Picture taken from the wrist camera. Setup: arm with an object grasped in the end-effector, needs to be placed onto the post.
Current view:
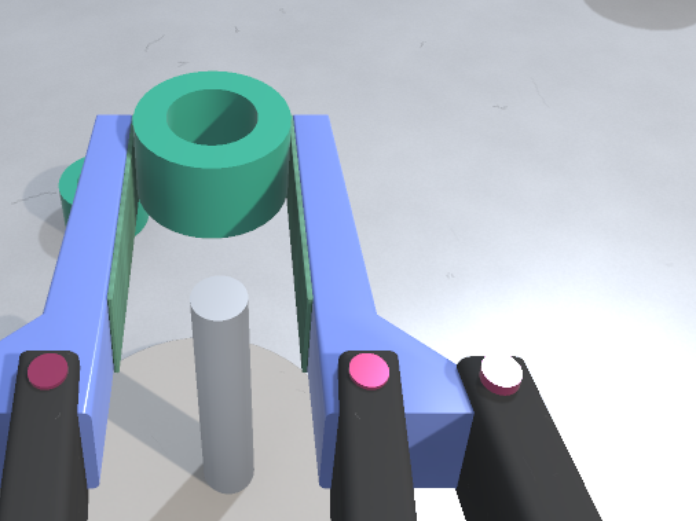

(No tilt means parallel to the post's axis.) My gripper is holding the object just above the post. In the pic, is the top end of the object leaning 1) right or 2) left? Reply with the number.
1

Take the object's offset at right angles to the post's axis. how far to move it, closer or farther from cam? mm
farther, 1.8 mm

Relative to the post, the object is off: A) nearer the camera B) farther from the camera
A

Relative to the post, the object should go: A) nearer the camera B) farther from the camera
B
